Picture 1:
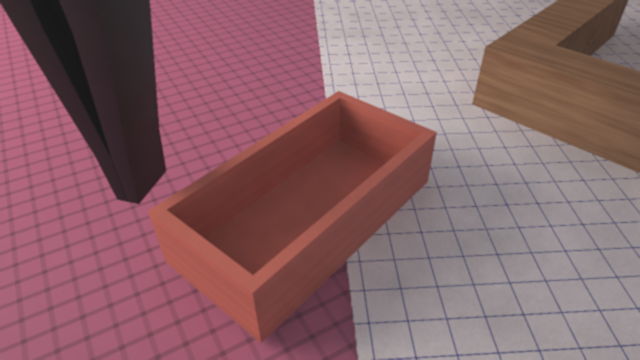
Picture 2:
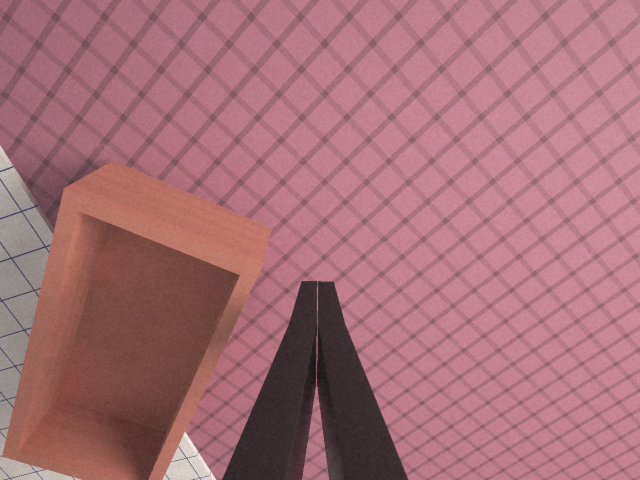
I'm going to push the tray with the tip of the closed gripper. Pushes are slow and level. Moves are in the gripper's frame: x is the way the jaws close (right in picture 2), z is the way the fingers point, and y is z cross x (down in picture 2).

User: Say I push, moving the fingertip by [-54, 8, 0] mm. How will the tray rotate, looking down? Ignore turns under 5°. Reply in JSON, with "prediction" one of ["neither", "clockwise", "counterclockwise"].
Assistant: {"prediction": "counterclockwise"}

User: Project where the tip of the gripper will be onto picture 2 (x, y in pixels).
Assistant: [121, 333]
